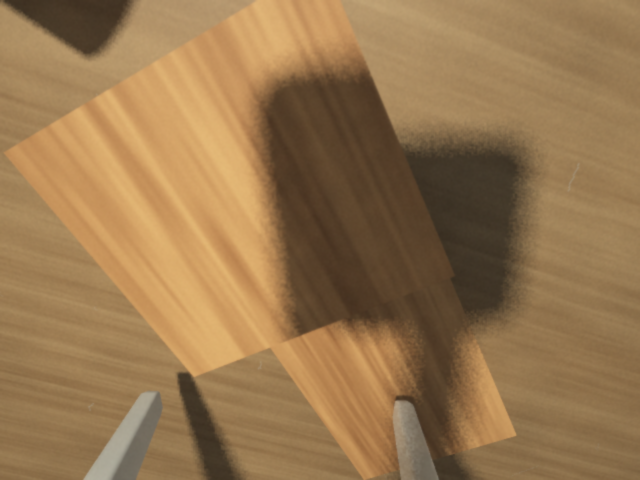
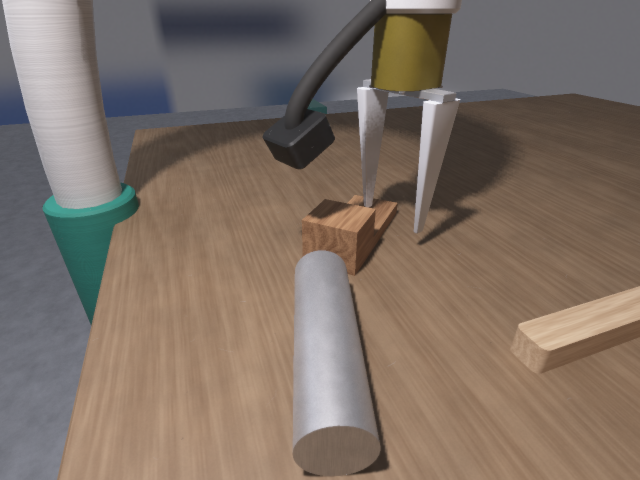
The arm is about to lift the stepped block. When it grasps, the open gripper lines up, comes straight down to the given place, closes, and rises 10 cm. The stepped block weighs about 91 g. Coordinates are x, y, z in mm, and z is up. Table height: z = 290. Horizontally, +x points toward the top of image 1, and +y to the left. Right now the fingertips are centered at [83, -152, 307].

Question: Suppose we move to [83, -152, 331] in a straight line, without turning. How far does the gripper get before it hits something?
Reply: All the way
